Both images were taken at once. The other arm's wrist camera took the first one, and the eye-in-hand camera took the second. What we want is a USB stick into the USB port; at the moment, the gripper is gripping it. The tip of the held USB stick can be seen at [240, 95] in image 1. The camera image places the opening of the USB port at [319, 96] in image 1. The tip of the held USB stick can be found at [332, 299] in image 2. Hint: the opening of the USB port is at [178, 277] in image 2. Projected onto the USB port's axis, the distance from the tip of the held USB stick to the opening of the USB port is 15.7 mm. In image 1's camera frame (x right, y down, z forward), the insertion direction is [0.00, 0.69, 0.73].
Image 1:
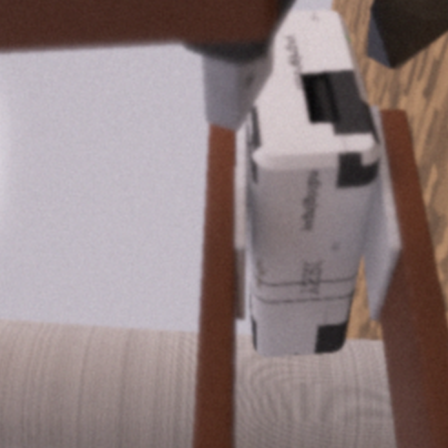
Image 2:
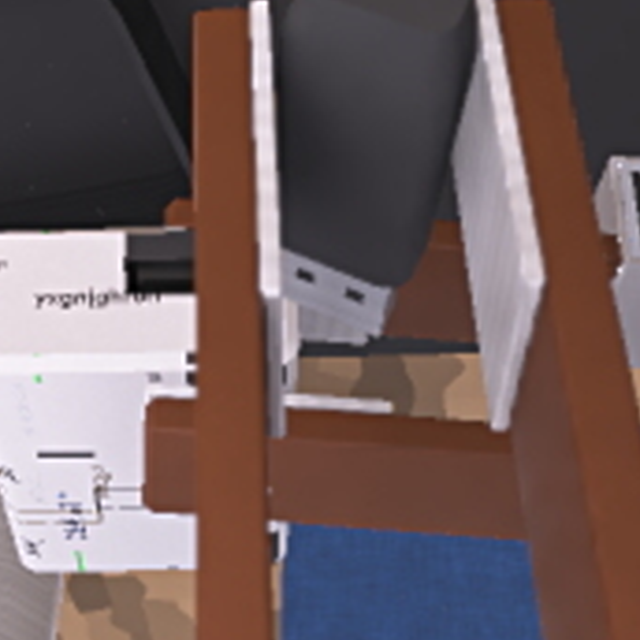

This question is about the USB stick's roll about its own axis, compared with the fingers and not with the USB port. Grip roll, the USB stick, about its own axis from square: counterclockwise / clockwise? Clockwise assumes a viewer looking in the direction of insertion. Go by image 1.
Clockwise
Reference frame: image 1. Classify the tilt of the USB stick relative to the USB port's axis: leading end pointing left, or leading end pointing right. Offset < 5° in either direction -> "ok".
ok
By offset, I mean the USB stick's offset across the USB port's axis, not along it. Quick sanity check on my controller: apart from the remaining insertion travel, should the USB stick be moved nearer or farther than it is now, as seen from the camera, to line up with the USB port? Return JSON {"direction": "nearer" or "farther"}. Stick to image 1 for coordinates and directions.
{"direction": "farther"}
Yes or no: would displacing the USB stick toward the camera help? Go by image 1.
No
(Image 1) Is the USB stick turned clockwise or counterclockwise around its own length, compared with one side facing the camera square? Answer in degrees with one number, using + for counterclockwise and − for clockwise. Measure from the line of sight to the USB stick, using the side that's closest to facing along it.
-23
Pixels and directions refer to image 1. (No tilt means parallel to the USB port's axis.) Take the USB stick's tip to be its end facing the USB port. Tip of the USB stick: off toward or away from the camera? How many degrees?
Away, 3°
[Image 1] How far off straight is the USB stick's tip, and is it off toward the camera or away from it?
3°, away from the camera
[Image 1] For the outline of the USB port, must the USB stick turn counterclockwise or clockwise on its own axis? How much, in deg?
Counterclockwise, 26°
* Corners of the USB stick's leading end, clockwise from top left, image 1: [242, 62], [274, 70], [238, 133], [204, 122]
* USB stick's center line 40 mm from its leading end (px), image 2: [381, 32]
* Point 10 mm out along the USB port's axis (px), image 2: [175, 228]
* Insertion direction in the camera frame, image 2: [0.00, 0.63, 0.78]
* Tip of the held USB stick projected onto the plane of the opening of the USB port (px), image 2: [325, 375]
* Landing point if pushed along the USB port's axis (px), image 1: [242, 178]
